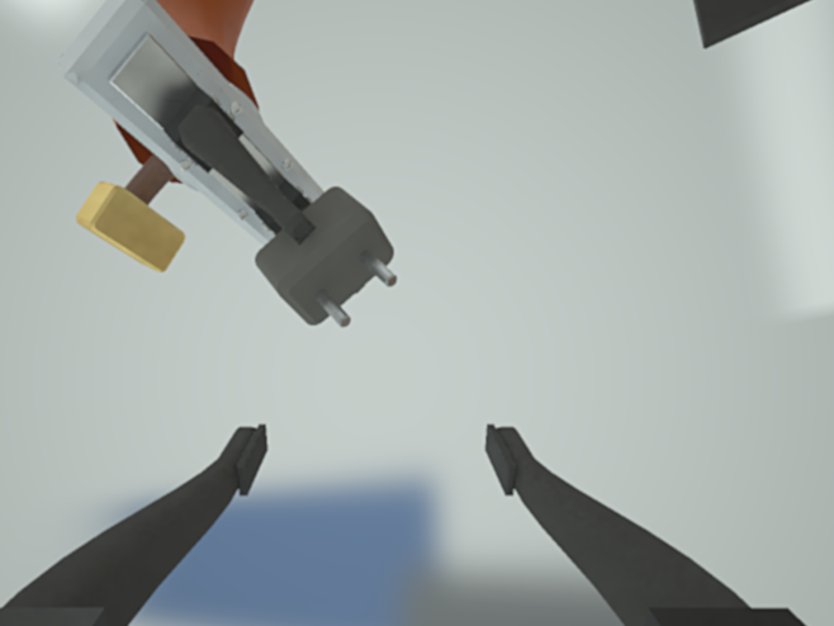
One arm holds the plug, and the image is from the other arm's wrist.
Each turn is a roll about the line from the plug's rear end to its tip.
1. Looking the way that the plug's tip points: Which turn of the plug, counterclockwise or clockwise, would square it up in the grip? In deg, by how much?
clockwise, 7 deg

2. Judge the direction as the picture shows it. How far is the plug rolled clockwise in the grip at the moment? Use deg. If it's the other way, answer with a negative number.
7

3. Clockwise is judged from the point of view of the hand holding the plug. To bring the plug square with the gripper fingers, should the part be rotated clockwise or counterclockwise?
clockwise

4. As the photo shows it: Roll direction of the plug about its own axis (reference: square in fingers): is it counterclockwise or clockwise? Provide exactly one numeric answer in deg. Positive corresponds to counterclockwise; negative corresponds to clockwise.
-7
